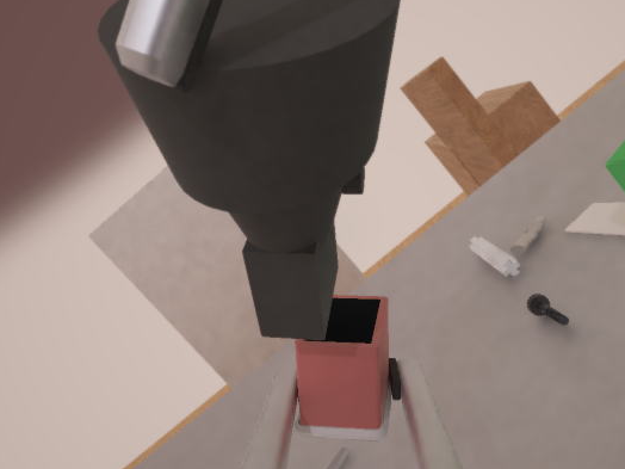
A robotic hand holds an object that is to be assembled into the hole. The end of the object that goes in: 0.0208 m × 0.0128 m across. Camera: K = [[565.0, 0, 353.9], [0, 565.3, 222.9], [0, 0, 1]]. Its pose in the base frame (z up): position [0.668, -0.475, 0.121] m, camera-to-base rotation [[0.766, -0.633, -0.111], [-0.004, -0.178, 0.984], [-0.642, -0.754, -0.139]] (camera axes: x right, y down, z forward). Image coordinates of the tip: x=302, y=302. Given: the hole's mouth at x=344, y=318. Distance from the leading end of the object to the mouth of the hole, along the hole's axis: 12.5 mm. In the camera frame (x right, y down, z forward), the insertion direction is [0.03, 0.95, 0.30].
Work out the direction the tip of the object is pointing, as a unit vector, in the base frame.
[-0.53, 0.47, -0.71]
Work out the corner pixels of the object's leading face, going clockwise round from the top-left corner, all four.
x=284, y=269, x=337, y=271, x=323, y=340, x=264, y=337
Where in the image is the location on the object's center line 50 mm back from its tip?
x=269, y=83
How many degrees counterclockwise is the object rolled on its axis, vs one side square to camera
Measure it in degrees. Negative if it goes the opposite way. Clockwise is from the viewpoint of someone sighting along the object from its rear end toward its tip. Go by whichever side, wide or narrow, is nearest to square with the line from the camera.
-17
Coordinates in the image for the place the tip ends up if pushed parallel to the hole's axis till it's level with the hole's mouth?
x=305, y=354
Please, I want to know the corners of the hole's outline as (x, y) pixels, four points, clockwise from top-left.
x=322, y=297, x=380, y=299, x=371, y=343, x=303, y=340
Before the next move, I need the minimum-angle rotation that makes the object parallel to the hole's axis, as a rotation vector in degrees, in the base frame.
[-17, 1, 13]
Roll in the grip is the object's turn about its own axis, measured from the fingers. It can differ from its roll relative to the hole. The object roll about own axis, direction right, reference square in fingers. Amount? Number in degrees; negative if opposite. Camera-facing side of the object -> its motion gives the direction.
+1
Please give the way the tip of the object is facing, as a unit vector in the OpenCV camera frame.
[0.05, 0.78, 0.62]
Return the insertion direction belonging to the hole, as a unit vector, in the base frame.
[-0.61, 0.12, -0.78]
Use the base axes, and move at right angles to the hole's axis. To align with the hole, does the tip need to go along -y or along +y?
+y
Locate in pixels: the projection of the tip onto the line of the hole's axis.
x=343, y=271
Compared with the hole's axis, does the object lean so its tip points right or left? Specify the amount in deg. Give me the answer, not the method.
Right, 3°
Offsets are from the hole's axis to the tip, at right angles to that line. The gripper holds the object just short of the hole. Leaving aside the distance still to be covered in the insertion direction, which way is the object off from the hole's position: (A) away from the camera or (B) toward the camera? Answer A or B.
B
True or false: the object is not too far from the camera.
True
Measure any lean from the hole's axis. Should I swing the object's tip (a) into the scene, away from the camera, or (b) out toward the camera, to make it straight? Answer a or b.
b
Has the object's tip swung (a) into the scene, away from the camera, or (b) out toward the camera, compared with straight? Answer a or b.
a
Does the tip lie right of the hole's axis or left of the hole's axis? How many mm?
Left, 9.5 mm
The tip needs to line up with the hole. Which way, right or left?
Right
